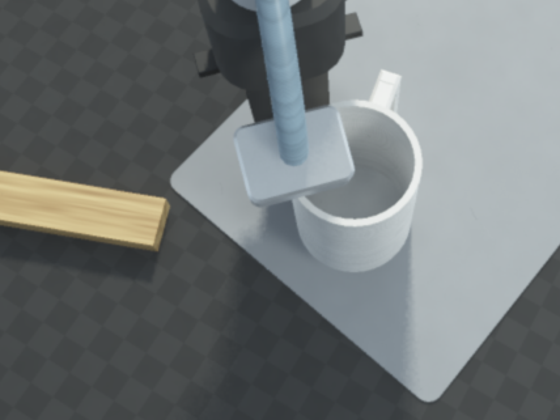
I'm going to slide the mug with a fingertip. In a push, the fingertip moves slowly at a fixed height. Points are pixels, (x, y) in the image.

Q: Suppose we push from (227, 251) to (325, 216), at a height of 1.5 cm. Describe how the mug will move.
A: It slides along with almost no turn.
